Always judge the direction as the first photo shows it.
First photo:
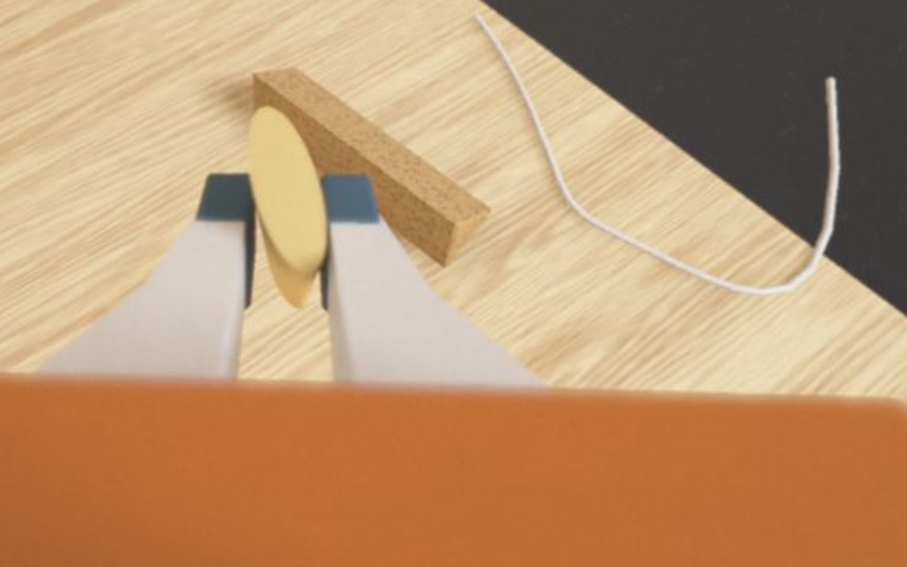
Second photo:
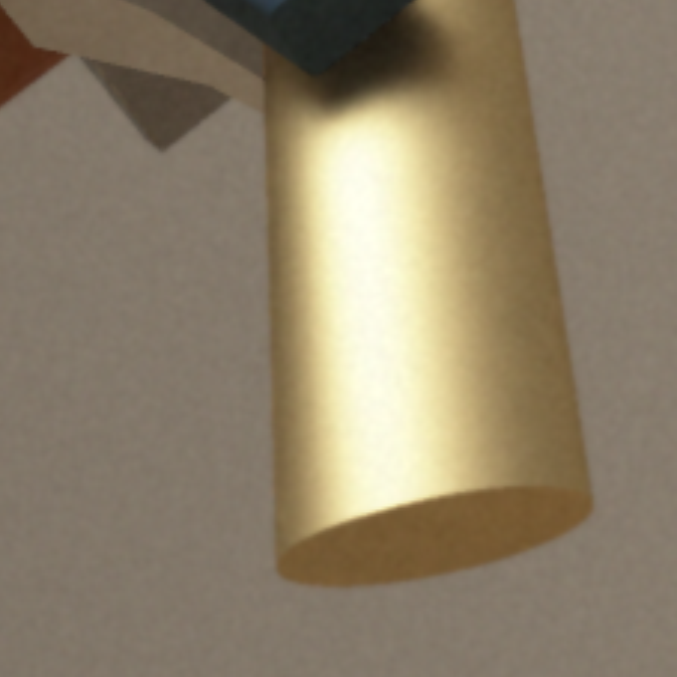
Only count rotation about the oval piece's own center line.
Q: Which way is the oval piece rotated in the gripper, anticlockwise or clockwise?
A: Anticlockwise
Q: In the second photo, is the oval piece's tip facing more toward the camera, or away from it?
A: Toward
